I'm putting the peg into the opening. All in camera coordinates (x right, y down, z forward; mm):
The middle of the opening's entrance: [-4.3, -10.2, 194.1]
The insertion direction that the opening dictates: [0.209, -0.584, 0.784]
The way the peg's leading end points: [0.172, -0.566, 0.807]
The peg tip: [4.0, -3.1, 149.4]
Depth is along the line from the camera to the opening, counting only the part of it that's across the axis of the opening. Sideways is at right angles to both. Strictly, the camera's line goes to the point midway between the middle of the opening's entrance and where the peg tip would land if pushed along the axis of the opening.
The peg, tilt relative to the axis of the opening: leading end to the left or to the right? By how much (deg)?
1.6° left

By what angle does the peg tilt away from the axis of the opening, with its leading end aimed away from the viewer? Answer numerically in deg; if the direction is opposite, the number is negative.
2.2

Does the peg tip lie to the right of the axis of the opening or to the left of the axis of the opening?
Right

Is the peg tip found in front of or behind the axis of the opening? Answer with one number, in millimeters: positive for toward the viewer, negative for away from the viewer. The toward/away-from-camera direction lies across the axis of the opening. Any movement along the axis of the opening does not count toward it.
24.9
